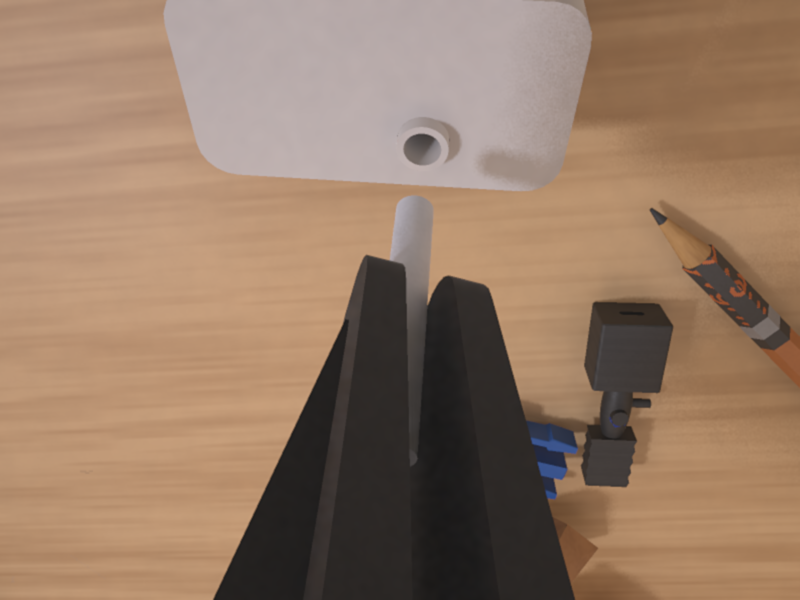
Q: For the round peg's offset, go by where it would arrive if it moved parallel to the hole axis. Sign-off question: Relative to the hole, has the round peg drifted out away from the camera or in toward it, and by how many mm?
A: Out away from the camera, 0.9 mm
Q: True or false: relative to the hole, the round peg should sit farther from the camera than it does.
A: False
